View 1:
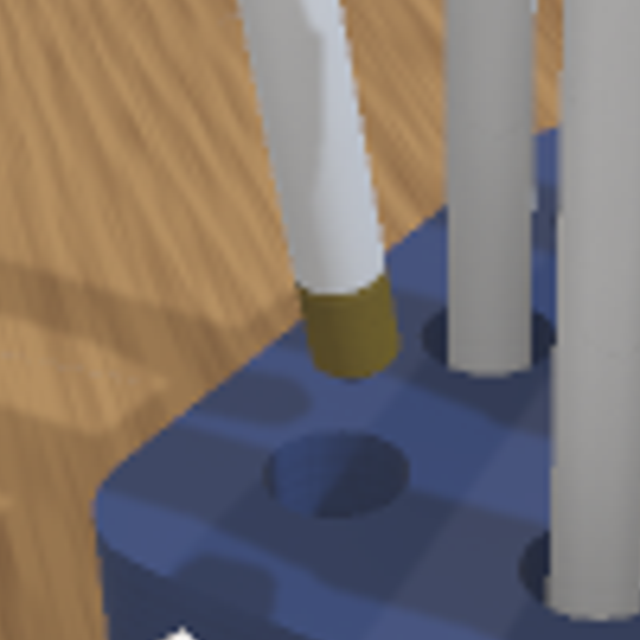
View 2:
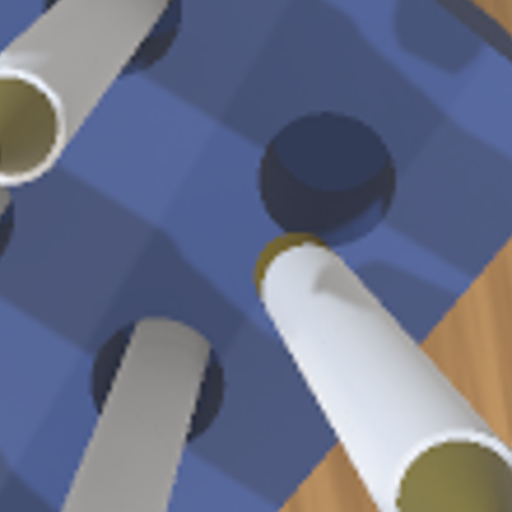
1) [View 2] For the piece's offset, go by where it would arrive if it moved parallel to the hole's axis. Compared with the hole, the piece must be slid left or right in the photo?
Right

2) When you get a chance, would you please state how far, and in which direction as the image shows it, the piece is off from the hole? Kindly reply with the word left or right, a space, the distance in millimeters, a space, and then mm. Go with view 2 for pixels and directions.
left 2.6 mm

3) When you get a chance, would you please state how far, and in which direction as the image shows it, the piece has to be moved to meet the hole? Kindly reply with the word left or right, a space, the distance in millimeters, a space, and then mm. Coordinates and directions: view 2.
right 2.6 mm

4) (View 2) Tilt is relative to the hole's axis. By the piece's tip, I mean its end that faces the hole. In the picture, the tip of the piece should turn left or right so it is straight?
right

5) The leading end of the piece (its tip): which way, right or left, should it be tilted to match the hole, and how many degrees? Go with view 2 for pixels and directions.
Right, 7.7°

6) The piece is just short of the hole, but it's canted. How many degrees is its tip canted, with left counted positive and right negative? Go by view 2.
+7.7°

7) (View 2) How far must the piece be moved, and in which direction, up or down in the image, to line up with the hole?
7.3 mm up

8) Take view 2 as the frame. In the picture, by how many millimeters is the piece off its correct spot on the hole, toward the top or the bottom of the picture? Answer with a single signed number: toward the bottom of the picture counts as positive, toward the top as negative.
+7.3 mm

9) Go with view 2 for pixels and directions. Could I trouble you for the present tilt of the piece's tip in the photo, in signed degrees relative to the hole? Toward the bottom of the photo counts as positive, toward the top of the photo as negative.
+5.5°

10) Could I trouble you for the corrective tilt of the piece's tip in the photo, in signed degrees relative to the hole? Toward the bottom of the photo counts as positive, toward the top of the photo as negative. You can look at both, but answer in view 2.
-5.5°

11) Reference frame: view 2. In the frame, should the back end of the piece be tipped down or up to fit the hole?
down
